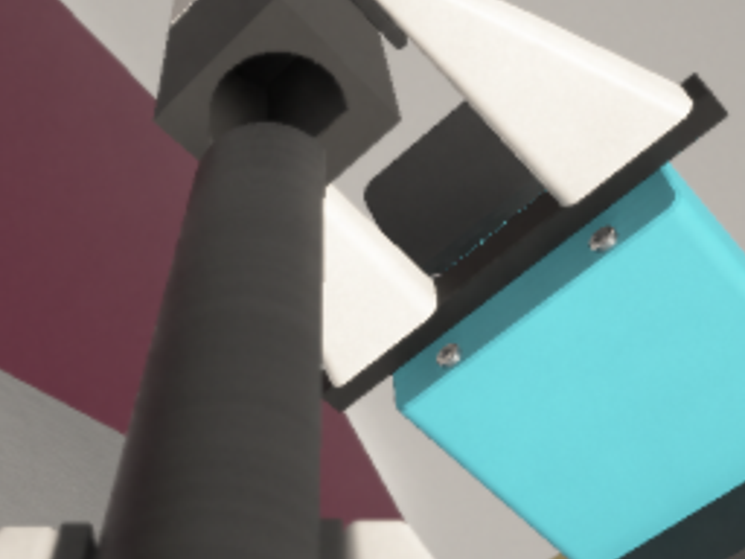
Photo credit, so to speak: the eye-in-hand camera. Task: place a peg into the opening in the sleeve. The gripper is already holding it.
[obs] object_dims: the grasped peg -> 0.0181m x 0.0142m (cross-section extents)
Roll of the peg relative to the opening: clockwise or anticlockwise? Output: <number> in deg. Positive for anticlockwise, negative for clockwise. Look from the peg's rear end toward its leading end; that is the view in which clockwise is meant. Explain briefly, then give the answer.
Across its leading end, its midline runs from [211, 177] to [322, 210]
Matched to the opening, that would run from [225, 153] to [307, 232]
So it's rolled about 29° anticlockwise
=> 29
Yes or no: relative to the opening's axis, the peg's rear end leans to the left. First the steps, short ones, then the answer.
Leading end at [267, 193]
50 mm back along its center line: [237, 435]
If it were straight, that would be at [272, 464]
The difference has a component of 33.5 px to the left
At about 11.64 px/mm, that's 33.5 / 11.64 = 2.9 mm
Its rear end leans asin(2.9 / 50) = 3° that way, so its leading end points to the right
=> yes
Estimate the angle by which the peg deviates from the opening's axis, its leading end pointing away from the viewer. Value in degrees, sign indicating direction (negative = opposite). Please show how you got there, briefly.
Leading end at [267, 193]
50 mm back along its center line: [237, 435]
If it were straight, that would be at [272, 464]
The difference has a component of 29.1 px toward the viewer
At about 8.83 px/mm, that's 29.1 / 8.83 = 3.3 mm
Its rear end leans asin(3.3 / 50) = 4° that way, so its leading end points away from the viewer
=> 4
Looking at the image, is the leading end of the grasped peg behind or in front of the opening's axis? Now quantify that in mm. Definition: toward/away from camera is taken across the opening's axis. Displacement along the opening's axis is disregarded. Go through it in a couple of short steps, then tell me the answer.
Leading end at [267, 193], opening at [277, 120]
Gap along the axis ≈ 17.7 mm
Pushed straight in, it lands at [266, 132]
Its miss has a component of 11.2 px away from the viewer
Scale that way ≈ 6.97 px/mm
Offset = 11.2 / 6.97 = 1.6 mm
=> 1.6 mm behind
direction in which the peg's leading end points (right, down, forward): [0.02, -0.56, 0.83]
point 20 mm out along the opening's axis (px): [280, 190]
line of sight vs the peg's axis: 24°
